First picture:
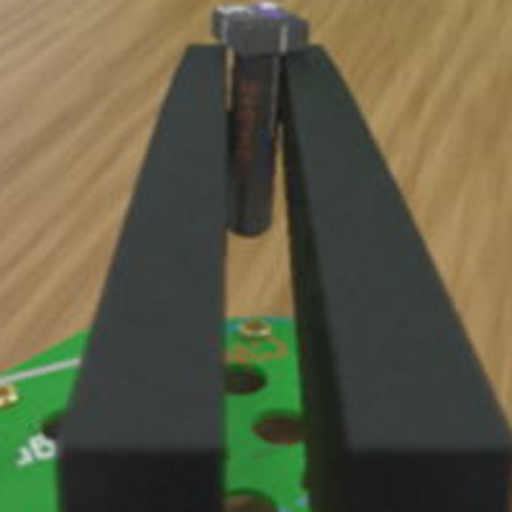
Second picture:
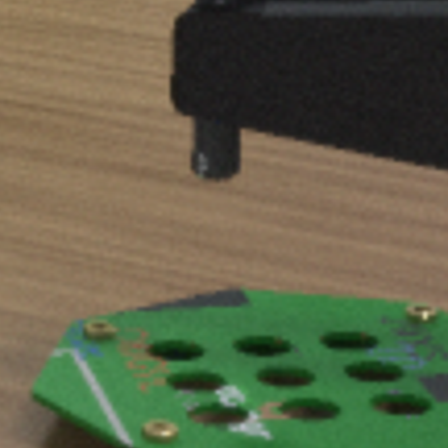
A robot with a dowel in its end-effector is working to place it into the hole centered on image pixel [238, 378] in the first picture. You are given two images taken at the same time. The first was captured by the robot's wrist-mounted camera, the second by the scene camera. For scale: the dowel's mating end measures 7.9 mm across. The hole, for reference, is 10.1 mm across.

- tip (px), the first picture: (246, 230)
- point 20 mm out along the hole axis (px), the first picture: (241, 274)
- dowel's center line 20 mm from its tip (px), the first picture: (254, 111)
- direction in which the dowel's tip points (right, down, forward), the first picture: [-0.06, 0.94, 0.33]
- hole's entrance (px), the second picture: (175, 350)
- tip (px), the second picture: (215, 177)
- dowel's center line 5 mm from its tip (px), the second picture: (216, 147)
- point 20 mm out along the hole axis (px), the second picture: (180, 238)
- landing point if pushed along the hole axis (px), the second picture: (207, 353)
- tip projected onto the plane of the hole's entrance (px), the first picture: (242, 396)

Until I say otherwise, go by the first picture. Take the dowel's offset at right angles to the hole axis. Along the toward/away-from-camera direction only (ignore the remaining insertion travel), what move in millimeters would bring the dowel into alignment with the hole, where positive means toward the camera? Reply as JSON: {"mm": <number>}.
{"mm": -5.3}

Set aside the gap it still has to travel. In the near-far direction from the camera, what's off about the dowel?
It's too near the camera.

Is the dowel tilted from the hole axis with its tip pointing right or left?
left

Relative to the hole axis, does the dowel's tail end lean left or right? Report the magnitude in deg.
2 deg right
